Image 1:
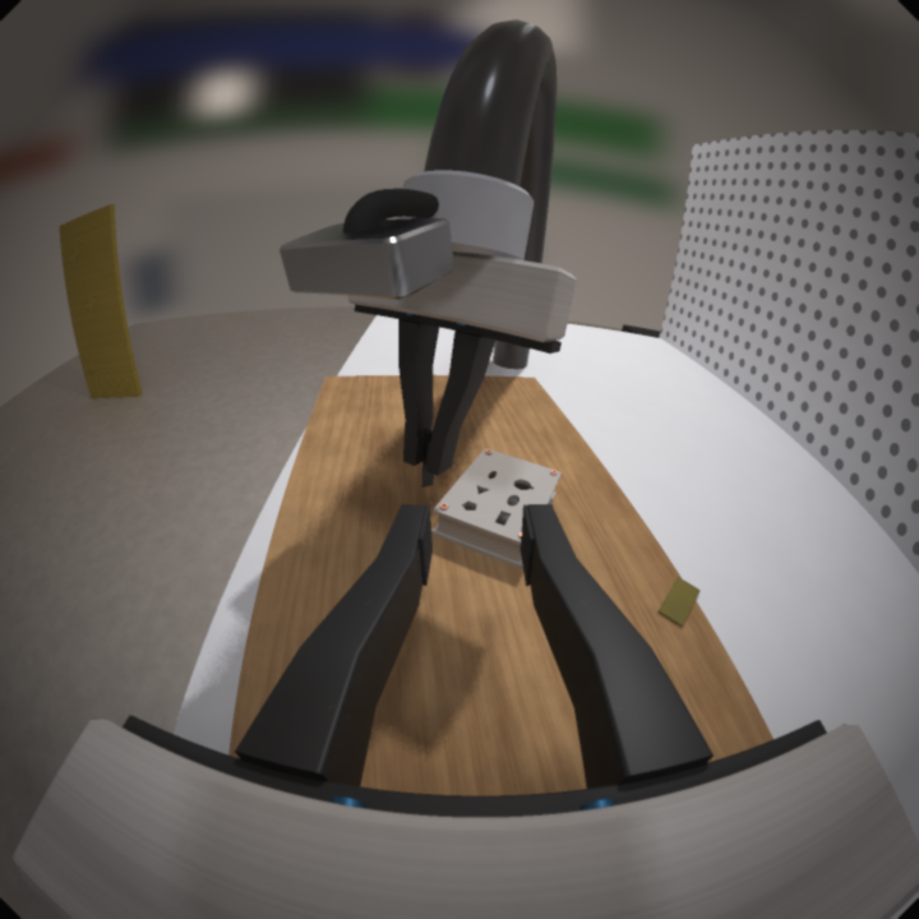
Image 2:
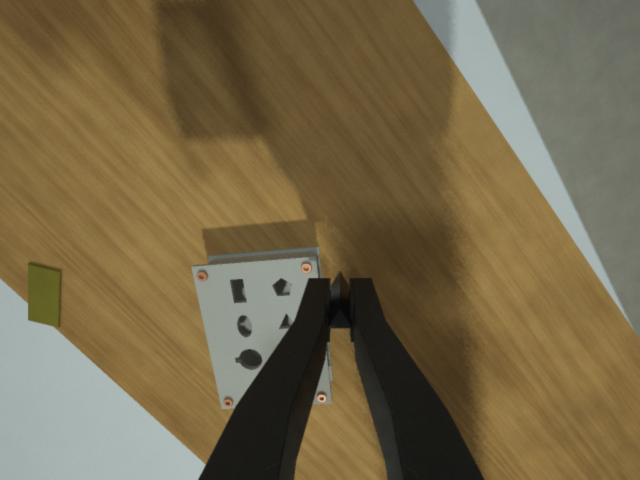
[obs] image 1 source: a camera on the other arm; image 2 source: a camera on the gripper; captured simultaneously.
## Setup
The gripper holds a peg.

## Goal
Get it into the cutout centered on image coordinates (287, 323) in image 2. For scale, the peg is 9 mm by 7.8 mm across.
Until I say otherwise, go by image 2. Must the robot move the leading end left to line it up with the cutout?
yes
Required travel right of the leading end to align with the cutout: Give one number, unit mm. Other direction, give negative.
-22.5
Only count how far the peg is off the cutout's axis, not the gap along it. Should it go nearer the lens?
No
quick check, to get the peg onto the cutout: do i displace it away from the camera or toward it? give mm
away from the camera, 35.1 mm
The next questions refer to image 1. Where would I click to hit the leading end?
(425, 484)
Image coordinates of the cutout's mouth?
(481, 489)
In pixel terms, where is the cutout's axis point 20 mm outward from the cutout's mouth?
(484, 467)
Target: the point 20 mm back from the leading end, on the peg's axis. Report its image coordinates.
(426, 460)
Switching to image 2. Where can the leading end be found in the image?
(339, 280)
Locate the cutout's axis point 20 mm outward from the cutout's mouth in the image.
(280, 343)
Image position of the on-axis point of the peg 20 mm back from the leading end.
(340, 296)
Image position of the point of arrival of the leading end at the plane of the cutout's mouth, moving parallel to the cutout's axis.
(339, 273)
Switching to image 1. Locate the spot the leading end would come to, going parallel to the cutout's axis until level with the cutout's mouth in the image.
(425, 495)
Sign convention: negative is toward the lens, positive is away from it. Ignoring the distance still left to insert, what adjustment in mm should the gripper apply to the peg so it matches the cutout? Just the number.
12.3
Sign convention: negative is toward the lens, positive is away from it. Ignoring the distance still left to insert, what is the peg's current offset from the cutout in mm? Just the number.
-12.3
